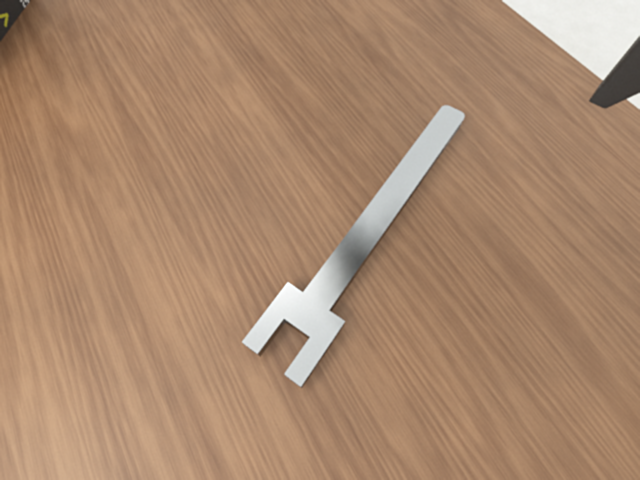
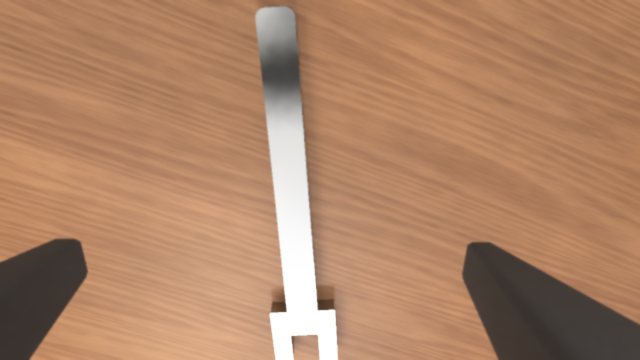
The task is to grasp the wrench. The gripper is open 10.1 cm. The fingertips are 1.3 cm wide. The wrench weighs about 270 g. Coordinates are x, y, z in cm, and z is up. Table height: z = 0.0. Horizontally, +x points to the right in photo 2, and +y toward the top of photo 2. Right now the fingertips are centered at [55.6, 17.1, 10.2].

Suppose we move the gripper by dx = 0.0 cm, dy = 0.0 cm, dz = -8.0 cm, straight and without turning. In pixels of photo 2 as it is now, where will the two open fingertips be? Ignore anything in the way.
[175, 152] and [406, 154]

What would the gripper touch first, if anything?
Nothing

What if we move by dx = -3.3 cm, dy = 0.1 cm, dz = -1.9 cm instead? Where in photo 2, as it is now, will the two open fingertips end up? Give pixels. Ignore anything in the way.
[6, 217] and [339, 220]

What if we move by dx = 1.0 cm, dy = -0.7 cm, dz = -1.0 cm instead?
[142, 256] and [484, 258]

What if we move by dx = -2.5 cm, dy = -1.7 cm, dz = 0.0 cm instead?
[8, 309] and [367, 311]

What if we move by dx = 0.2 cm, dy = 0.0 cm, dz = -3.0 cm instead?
[134, 204] and [440, 208]

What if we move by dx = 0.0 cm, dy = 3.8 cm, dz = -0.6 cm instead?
[61, 110] and [477, 115]

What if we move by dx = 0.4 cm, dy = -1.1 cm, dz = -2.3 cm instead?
[139, 243] and [450, 246]

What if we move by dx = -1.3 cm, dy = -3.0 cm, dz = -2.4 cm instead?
[101, 290] and [394, 292]
